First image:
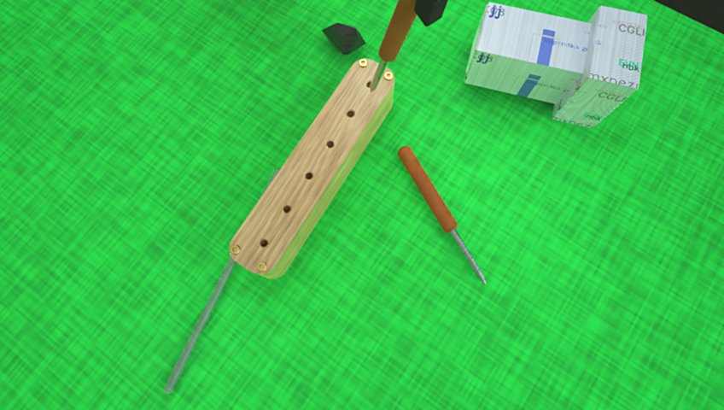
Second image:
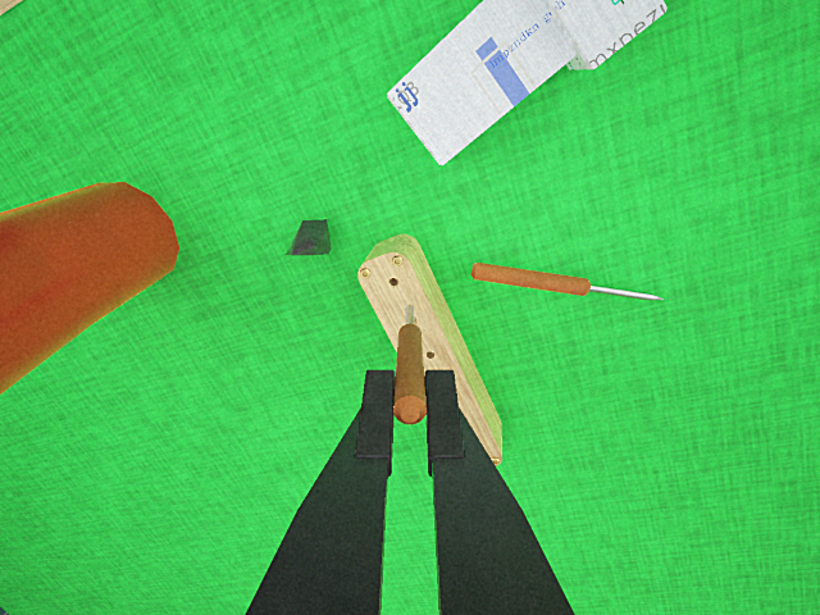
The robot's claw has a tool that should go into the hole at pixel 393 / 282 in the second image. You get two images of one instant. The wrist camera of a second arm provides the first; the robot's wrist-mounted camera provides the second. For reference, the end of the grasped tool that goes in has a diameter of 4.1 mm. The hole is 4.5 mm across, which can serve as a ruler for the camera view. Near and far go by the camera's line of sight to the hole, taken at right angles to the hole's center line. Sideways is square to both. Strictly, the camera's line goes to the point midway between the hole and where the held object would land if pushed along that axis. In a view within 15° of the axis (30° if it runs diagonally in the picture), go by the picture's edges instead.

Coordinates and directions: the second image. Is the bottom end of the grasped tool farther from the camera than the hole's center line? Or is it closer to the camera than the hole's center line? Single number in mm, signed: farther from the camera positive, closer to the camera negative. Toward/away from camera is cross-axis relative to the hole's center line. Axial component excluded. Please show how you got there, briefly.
The second image: tip at (410, 304), hole at (393, 282)
The first image: tip at (370, 92), hole at (370, 84)
Let g be the gap along the axis, d the offset away from the second image's camera, and s the offset to the right in the second image
s ≈ 11.9 mm
In the second image it looks 6.4 mm out along the axis: 0.44 g + 0.89 d - 0.05 s = 6.4
In the first image it looks -4.6 mm out along the axis: 0.52 g - 0.19 d - 0.83 s = -4.6
Solving: g = 11.0 mm, d = 2.4 mm
So: 2.4
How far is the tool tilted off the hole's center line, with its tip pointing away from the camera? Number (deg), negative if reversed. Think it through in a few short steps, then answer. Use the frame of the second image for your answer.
Tip at (410, 304)
50 mm back along its center line: (410, 343)
If it were straight, that would be at (390, 360)
The difference has a component of 20.8 px closer to the camera
At about 2.1 px/mm, that's 20.8 / 2.1 = 9.9 mm
Its back end leans asin(9.9 / 50) = 11° that way, so its tip points farther from the camera
So: 11
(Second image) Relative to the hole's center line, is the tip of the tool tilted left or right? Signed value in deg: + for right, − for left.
-5
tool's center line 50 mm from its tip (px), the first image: (392, 41)
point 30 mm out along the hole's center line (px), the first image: (369, 54)
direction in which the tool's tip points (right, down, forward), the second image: [0.00, -0.31, 0.95]
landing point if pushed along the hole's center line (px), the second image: (413, 295)
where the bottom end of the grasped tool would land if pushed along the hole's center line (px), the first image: (370, 101)
